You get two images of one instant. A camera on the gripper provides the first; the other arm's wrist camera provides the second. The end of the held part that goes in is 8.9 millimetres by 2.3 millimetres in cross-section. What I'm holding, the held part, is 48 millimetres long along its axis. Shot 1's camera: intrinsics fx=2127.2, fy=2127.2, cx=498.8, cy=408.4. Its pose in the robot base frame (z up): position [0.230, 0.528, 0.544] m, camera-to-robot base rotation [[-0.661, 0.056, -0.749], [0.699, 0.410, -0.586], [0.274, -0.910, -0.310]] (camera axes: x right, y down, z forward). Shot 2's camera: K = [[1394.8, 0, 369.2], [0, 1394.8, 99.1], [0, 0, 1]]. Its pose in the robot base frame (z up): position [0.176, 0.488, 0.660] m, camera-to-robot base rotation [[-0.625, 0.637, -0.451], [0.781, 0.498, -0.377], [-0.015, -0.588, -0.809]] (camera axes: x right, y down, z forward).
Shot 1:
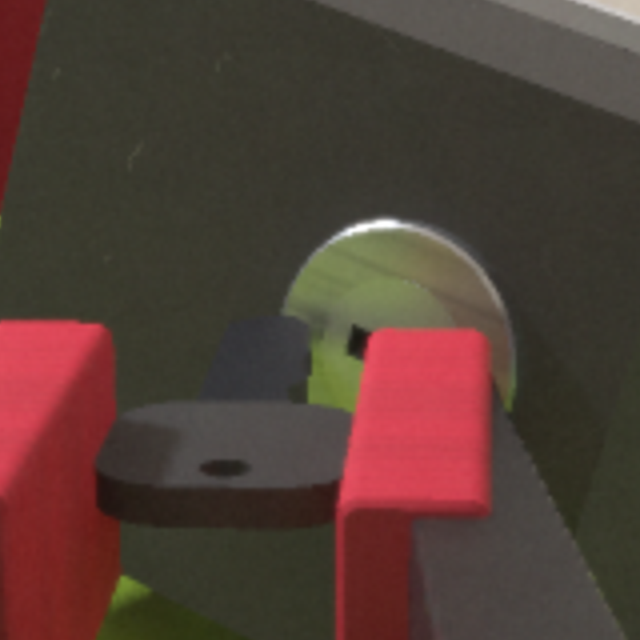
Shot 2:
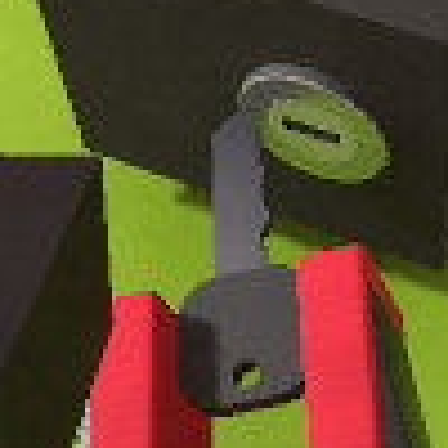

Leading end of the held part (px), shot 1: (279, 327)
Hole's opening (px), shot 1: (392, 357)
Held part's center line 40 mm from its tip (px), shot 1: (231, 470)
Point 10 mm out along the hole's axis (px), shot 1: (338, 374)
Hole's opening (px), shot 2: (311, 131)
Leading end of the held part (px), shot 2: (240, 118)
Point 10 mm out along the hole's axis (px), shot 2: (284, 183)
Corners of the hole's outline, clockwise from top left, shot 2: (282, 116), (340, 135), (341, 146), (283, 127)
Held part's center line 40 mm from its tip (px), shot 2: (249, 351)
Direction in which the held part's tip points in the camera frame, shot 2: [-0.08, -0.80, 0.60]
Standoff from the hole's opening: 0.9 mm
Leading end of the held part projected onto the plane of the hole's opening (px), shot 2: (243, 114)
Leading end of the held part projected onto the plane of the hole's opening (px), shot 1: (284, 325)
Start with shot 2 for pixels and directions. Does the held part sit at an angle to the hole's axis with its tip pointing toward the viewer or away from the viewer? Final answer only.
Away
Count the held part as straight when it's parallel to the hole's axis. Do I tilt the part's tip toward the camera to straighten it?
Yes.
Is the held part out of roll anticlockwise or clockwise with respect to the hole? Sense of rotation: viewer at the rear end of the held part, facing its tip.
Anticlockwise
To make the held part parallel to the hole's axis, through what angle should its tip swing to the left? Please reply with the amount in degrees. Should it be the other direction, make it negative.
-24.9
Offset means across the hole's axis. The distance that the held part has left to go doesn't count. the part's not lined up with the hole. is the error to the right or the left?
to the left
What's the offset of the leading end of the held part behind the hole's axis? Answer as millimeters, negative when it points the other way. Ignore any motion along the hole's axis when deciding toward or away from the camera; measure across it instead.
5.2
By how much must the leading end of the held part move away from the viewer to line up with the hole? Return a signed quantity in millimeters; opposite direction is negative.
-5.2
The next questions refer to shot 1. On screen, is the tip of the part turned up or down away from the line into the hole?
up
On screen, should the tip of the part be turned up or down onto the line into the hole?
down
